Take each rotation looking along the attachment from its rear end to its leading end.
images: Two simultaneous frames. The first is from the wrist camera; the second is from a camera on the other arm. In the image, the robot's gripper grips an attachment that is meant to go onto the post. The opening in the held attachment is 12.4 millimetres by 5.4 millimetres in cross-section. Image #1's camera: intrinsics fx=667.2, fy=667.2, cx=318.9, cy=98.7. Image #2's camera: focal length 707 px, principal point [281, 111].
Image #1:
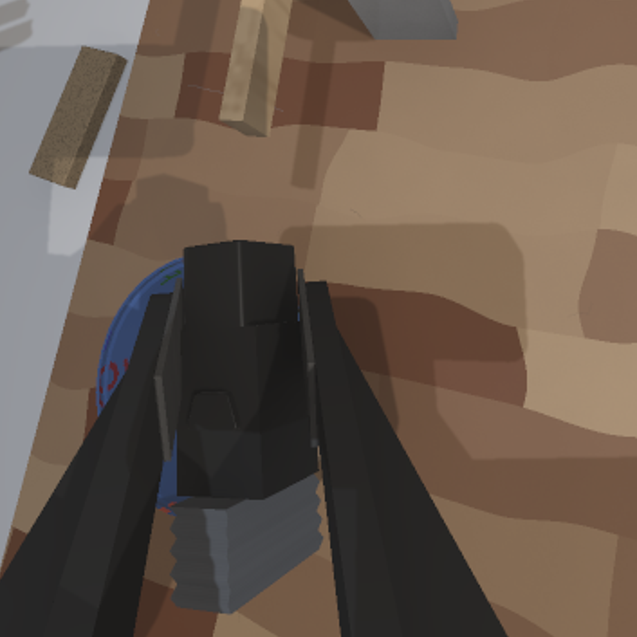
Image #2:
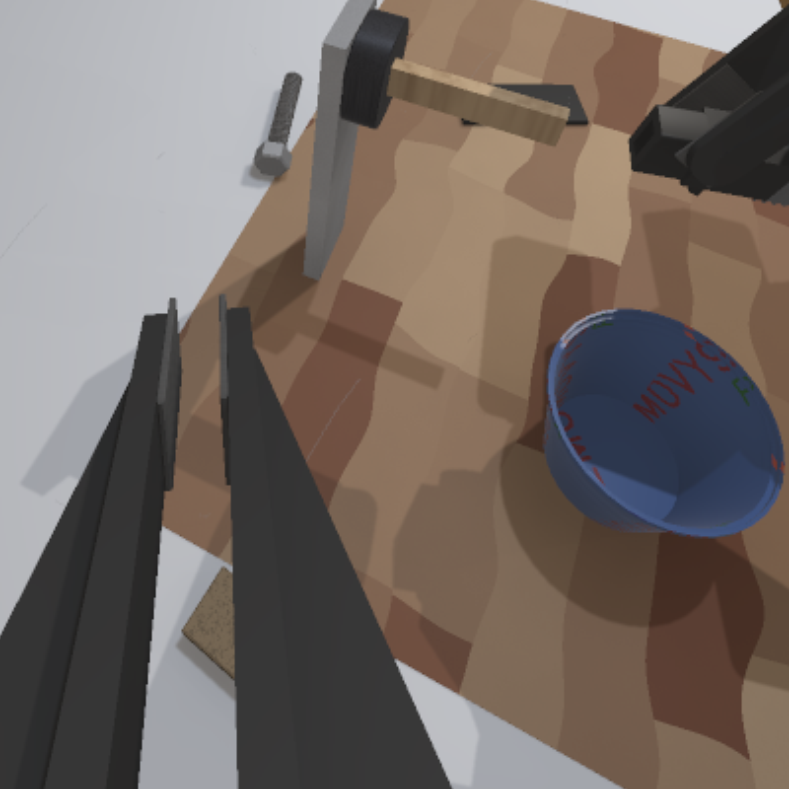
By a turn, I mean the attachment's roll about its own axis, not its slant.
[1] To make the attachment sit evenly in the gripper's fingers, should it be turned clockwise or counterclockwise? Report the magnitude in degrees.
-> 30° clockwise
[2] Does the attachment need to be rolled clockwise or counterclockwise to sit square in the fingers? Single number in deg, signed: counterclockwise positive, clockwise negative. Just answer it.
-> -30
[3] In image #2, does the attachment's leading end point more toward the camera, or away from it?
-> toward
